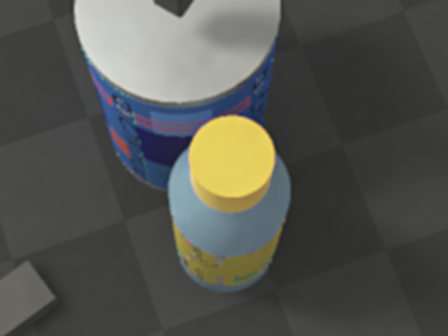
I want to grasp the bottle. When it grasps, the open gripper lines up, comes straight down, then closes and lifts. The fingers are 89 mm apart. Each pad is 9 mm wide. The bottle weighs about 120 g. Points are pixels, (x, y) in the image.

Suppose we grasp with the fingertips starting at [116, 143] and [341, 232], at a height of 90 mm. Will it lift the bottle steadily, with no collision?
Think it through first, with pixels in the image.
Way in: clear.
The fingers overlap it by 32 mm from their tips.
Width at the pads: 39 mm
Once gripped, the pads press on it about 30° from head-on.
Weight: about 120 g
Center of mass: [227, 213], 1 mm horizontally from the middle of where it's gripped
The pads can hold that.
Answer: Yes
